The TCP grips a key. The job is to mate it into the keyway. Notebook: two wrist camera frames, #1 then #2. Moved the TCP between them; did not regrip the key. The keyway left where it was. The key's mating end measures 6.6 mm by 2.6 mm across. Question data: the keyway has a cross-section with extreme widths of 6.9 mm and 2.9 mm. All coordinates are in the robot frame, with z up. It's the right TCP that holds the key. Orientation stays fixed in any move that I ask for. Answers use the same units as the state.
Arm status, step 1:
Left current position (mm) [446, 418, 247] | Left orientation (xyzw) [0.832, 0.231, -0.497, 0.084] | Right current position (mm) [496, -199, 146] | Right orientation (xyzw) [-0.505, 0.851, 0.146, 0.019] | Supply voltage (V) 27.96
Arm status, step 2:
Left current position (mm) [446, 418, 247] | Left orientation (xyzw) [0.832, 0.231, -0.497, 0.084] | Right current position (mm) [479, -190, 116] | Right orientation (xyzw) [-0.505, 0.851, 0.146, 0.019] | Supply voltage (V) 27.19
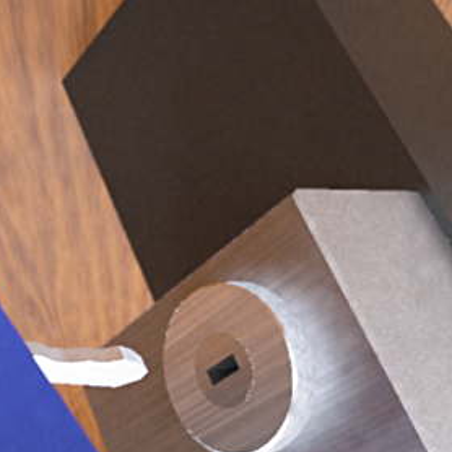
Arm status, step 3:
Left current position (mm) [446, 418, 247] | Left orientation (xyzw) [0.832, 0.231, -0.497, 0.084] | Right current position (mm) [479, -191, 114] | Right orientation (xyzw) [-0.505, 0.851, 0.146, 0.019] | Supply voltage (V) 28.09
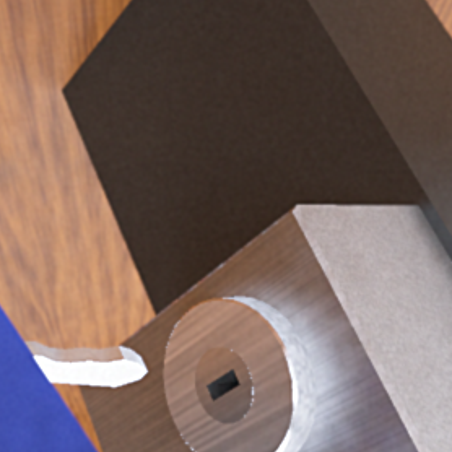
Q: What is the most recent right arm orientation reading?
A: [-0.505, 0.851, 0.146, 0.019]
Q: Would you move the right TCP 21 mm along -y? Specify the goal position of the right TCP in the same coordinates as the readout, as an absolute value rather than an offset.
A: [479, -212, 114]
